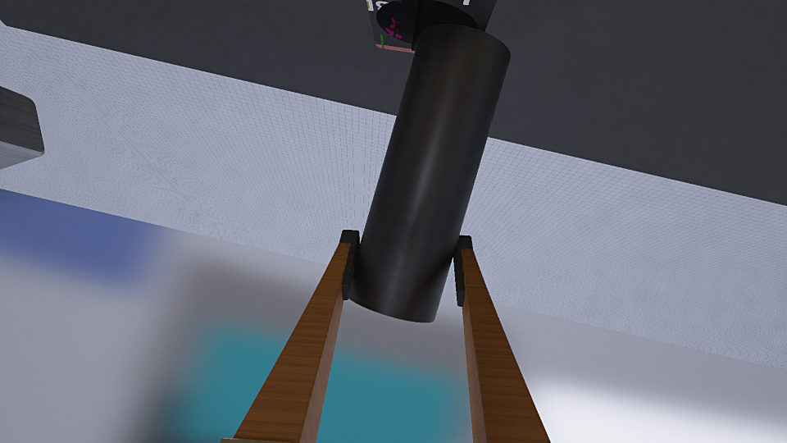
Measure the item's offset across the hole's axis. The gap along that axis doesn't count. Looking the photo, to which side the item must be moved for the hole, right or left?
Left

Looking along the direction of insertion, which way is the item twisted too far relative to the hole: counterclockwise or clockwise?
counterclockwise

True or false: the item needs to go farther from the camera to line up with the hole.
False

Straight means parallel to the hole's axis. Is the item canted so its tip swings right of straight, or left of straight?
Right
